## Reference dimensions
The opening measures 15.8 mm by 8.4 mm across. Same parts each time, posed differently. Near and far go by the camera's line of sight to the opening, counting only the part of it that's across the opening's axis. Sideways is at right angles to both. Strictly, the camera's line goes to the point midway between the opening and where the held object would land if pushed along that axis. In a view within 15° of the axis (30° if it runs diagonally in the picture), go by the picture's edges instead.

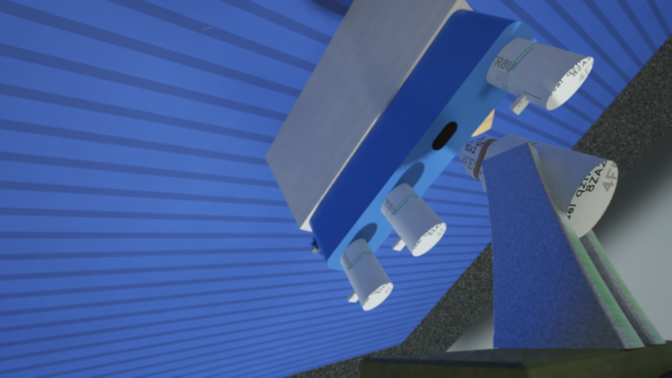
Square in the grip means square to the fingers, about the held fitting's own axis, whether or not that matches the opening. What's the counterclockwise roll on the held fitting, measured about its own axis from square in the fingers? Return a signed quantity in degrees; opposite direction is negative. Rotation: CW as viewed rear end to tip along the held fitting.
18
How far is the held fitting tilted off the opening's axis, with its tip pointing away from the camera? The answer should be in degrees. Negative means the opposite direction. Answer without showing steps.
16
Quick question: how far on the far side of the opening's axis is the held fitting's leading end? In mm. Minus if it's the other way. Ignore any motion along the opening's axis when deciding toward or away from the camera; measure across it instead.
-15.2
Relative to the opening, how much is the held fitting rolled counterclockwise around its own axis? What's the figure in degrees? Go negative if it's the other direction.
19
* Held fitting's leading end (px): [465, 151]
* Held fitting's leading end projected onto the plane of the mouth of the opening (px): [426, 122]
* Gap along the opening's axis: 25.6 mm

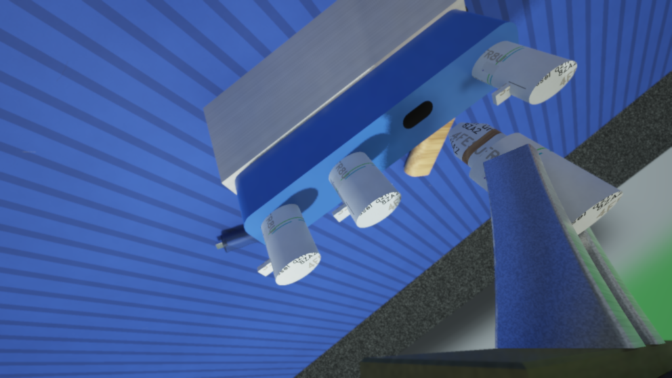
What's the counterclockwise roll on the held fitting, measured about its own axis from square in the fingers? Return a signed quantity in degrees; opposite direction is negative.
-22
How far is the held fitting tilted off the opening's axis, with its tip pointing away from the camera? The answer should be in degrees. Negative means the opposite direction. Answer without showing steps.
-3
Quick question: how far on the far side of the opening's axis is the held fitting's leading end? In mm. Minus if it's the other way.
-6.9
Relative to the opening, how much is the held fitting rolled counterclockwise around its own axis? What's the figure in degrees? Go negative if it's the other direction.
2
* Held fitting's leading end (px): [455, 129]
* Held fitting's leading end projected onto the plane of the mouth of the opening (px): [413, 101]
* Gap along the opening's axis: 27.3 mm

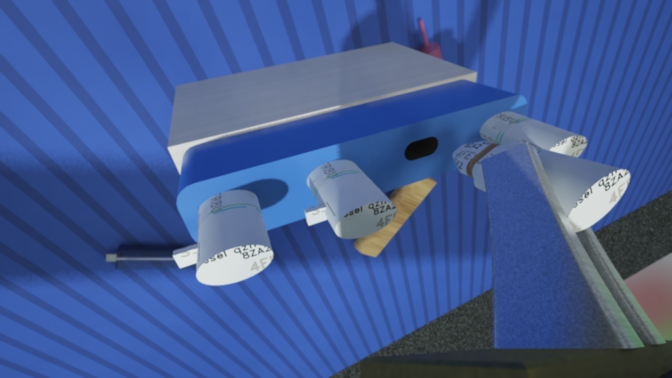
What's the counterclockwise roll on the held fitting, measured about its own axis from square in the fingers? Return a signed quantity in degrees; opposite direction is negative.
-27
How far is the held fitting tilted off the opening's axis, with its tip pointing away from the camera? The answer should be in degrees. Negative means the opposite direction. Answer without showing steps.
6
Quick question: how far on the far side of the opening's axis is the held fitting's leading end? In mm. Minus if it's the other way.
5.8
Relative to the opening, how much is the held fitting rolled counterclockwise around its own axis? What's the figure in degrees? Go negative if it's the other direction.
24
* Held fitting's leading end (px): [459, 151]
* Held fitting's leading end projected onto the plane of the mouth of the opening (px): [439, 140]
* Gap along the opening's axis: 11.9 mm

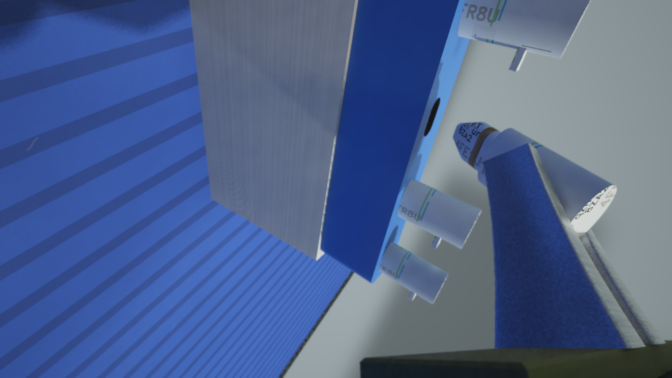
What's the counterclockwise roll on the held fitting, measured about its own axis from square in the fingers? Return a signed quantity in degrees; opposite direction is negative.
29
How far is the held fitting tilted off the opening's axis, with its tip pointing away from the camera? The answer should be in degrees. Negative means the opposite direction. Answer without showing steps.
31
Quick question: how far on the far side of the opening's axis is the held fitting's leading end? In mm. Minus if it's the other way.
-2.4
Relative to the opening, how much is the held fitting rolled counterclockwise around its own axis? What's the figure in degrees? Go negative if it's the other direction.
2
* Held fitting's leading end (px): [458, 131]
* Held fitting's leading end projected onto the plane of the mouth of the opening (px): [429, 120]
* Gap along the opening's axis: 11.4 mm
